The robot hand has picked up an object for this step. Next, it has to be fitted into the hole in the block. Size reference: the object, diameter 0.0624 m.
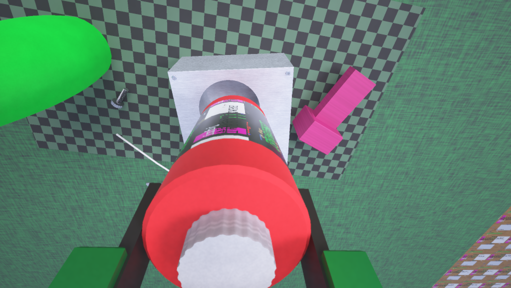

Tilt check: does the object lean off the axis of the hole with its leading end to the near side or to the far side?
Far side
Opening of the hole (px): (229, 109)
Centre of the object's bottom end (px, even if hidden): (233, 129)
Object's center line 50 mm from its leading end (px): (232, 151)
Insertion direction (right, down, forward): [-0.04, -0.54, 0.84]
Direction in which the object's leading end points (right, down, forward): [-0.07, -0.36, 0.93]
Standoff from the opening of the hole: 3.97 cm
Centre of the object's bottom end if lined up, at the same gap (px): (227, 128)
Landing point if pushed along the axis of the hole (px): (234, 110)
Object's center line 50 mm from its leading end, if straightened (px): (231, 164)
